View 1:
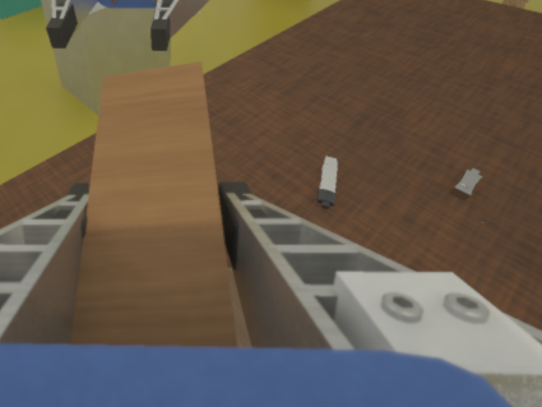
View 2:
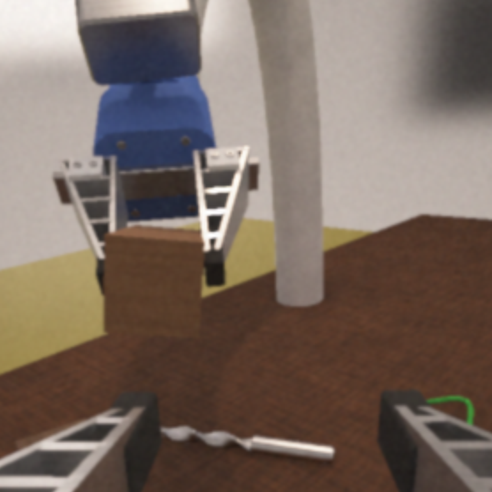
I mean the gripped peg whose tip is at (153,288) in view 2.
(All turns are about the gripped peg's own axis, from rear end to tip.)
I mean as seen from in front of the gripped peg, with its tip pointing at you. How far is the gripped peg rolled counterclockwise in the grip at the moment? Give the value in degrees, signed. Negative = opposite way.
-9.0
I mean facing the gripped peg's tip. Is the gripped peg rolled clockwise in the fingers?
Yes
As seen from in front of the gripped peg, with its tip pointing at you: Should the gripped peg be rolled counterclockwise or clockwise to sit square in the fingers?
Counterclockwise
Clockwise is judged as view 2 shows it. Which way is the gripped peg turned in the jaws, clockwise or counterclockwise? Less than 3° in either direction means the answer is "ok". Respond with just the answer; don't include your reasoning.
Clockwise
